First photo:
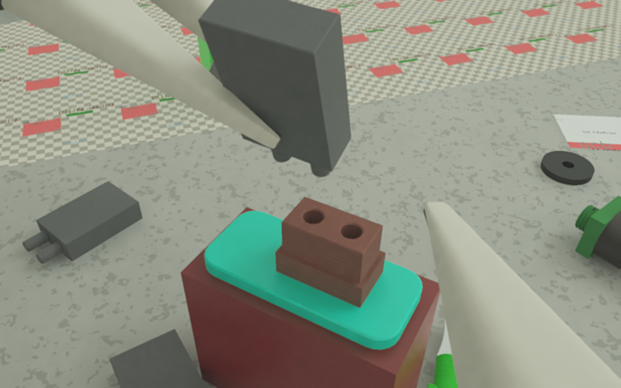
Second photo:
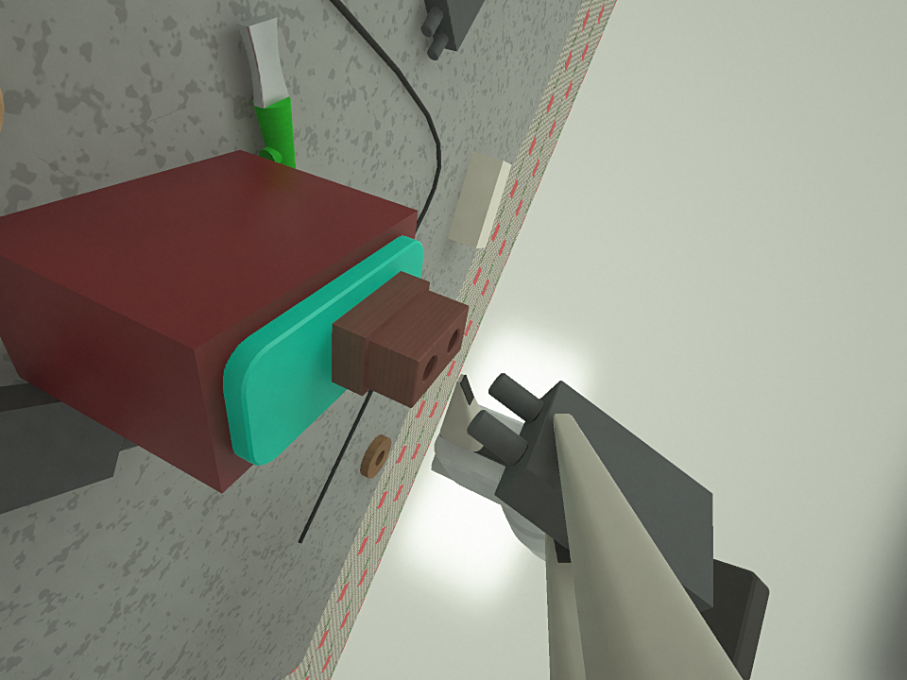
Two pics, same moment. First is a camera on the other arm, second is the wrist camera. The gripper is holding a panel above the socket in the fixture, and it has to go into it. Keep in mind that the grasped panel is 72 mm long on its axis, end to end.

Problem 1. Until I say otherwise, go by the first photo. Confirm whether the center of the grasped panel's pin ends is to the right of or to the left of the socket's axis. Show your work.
Tip at (302, 162), socket at (332, 223)
Gap along the axis ≈ 20.5 mm
Pushed straight in, it lands at (301, 203)
Its miss has a component of 30.6 px to the left
Scale that way ≈ 2.52 px/mm
Offset = 30.6 / 2.52 = 12.1 mm
Answer: left
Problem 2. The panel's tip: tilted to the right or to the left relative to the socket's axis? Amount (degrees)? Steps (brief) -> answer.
Tip at (302, 162)
50 mm back along its center line: (280, 71)
If it were straight, that would be at (302, 36)
The difference has a component of 18.9 px to the left
At about 3.2 px/mm, that's 18.9 / 3.2 = 5.9 mm
Its back end leans asin(5.9 / 50) = 7° that way, so its tip points to the right
Answer: 7 degrees right
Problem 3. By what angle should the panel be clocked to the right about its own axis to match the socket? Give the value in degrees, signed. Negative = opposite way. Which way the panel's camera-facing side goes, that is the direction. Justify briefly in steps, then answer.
Across its tip, its midline runs from (274, 151) to (330, 172)
Matched to the socket, that would run from (275, 151) to (330, 173)
So it's rolled about 1° to the right
Answer: -1
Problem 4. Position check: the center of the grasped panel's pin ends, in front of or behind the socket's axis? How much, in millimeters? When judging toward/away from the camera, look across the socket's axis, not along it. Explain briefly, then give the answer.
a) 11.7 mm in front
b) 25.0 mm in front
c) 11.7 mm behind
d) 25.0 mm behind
The first photo: tip at (302, 162), socket at (332, 223)
The second photo: tip at (484, 400), socket at (442, 354)
Let g be the gap along the axis, d the offset away from the first photo's camera, and s the offset to the right in the first photo
s ≈ -12.1 mm
In the first photo it looks 22.6 mm out along the axis: 0.74 g + 0.67 d + 0.03 s = 22.6
In the second photo it looks 15.5 mm out along the axis: 0.96 g - 0.25 d + 0.1 s = 15.5
Solving: g = 20.4 mm, d = 11.7 mm
Answer: c
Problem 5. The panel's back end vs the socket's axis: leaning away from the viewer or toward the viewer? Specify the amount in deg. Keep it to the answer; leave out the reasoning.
21 degrees toward
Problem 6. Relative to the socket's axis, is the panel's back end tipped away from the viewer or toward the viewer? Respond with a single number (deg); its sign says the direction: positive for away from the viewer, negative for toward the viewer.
-21
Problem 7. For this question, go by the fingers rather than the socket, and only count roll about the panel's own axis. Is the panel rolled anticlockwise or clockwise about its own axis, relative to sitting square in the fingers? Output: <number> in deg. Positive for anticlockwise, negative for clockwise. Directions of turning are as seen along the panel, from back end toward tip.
1
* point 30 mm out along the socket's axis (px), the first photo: (335, 160)
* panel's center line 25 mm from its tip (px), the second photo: (557, 454)
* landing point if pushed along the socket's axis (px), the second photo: (419, 371)
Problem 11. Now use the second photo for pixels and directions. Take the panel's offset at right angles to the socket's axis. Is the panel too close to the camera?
Yes.
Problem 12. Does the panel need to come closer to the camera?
No.
